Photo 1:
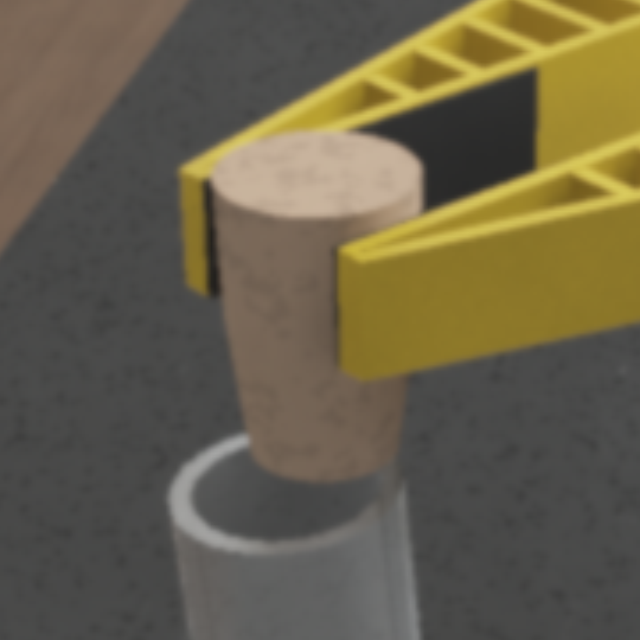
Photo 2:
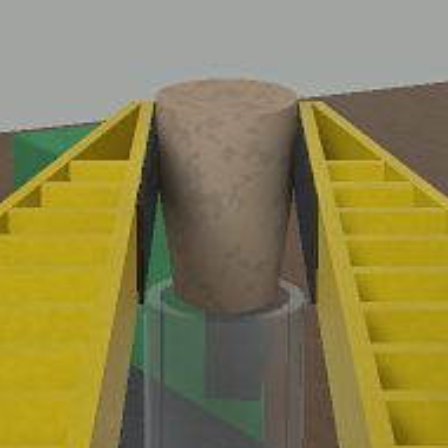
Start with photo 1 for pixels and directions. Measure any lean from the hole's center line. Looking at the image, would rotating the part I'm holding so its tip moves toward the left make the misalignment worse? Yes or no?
Yes

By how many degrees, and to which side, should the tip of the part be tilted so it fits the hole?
5° to the right

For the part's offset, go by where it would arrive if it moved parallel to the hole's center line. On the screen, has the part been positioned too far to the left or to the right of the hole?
It has been positioned too far to the right.

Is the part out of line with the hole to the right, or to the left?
right

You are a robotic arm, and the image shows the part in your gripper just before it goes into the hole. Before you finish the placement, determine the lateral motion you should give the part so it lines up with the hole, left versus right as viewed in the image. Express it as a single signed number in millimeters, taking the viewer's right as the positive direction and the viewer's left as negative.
-4.2 mm

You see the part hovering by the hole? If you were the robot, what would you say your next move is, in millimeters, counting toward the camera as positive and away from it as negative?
+3.0 mm

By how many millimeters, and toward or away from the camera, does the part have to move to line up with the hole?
3.0 mm toward the camera.

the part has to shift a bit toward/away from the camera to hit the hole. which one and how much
toward, 3.0 mm

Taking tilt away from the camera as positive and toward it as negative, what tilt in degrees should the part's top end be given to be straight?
-3°
